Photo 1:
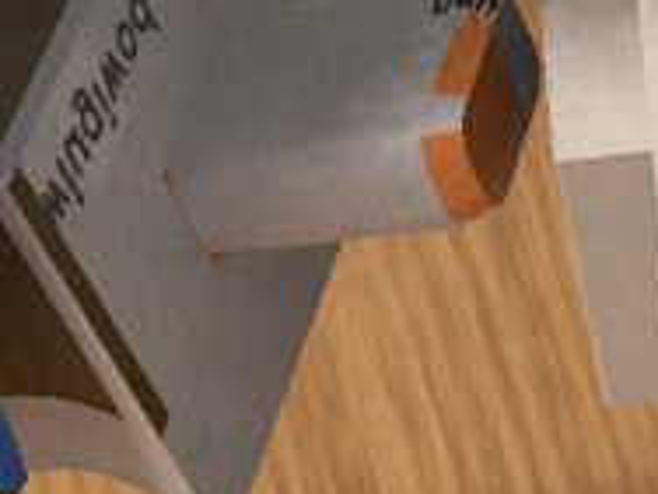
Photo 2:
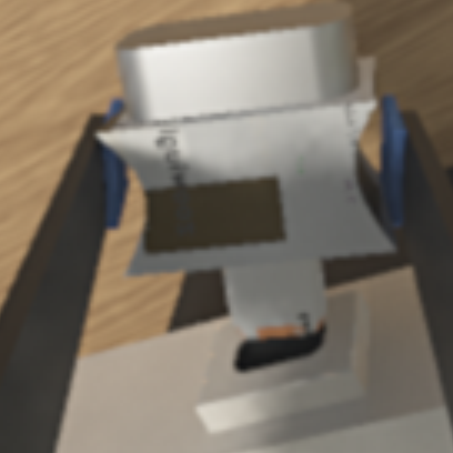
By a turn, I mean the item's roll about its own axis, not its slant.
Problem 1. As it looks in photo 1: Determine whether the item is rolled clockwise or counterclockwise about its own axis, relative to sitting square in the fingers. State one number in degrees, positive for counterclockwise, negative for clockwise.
+6.1
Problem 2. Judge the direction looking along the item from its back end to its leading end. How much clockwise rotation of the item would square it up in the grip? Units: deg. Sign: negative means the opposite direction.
-6.1
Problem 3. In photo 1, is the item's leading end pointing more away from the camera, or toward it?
Toward
